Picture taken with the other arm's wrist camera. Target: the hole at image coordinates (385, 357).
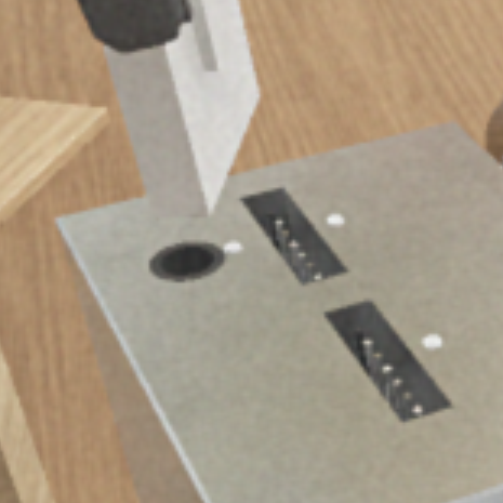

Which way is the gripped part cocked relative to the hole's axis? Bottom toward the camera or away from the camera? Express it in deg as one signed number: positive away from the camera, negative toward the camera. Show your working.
If it were straight, the gripped part would be seen about 63° from end-on
It's seen about 62° from end-on
Its back end leans 63 - 62 = 1° toward the camera, so its bottom points away from the camera
Answer: 1

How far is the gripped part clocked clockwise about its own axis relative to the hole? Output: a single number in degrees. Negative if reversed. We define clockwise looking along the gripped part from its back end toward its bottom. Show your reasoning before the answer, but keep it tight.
Across its bottom, its midline runs from [183, 156] to [236, 155]
Matched to the hole, that would run from [183, 163] to [236, 148]
So it's rolled about 30° clockwise
Answer: 30
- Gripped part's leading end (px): [210, 155]
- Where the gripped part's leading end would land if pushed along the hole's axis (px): [254, 369]
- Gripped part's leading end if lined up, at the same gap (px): [356, 145]
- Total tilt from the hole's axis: 3°
